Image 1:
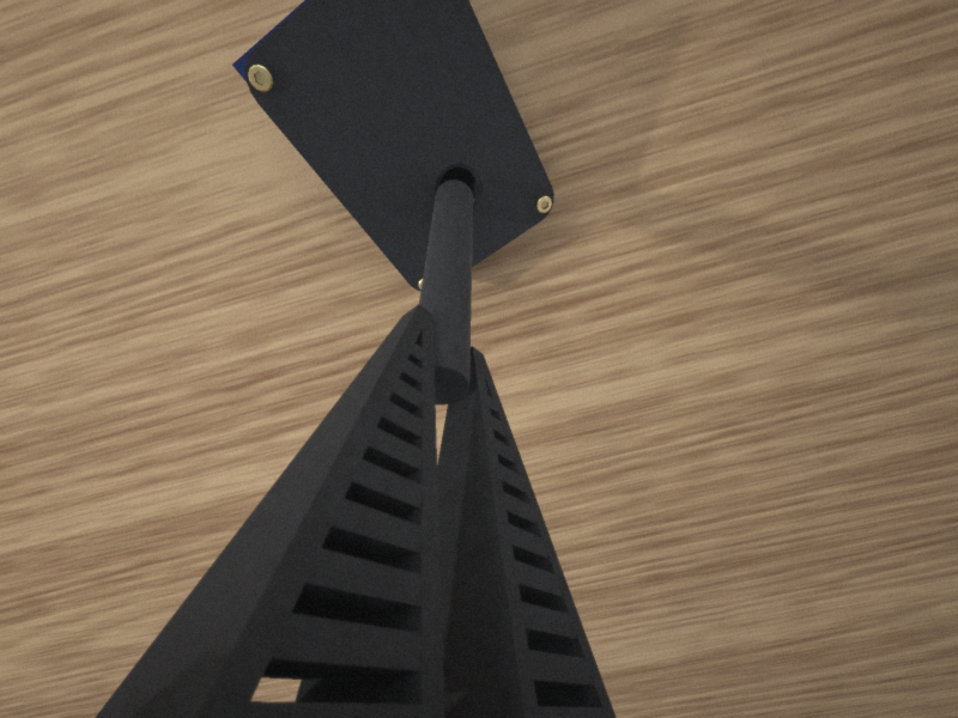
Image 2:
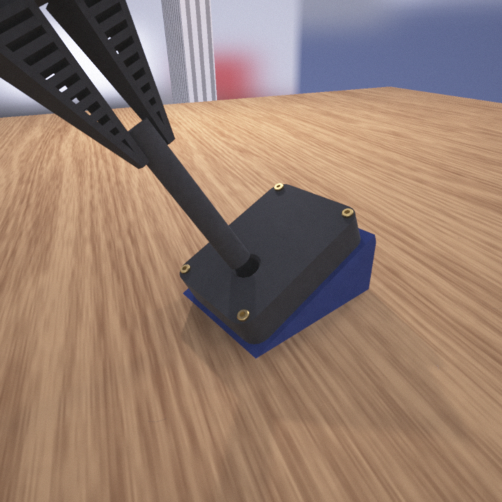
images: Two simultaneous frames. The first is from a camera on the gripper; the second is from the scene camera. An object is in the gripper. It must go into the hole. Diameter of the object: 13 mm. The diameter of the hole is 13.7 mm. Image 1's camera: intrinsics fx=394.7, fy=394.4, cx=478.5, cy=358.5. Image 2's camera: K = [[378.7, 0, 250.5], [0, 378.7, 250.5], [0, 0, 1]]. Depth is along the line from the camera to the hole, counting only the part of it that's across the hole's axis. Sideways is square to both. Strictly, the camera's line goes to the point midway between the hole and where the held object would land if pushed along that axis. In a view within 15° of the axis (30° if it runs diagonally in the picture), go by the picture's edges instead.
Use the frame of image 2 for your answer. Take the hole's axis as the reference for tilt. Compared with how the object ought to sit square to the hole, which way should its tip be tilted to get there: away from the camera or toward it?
Away from the camera
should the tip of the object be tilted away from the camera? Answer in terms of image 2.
yes
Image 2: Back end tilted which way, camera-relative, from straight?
Away from the camera.
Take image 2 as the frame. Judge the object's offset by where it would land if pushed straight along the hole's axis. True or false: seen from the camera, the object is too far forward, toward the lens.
False
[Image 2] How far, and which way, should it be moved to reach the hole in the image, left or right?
2 mm right
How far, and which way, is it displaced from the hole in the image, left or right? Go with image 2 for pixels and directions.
2 mm left
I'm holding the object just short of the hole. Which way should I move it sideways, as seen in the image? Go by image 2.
Right.
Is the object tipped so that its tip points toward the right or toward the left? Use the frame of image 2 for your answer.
Its tip points toward the right.
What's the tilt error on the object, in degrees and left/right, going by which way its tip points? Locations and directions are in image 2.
8° right
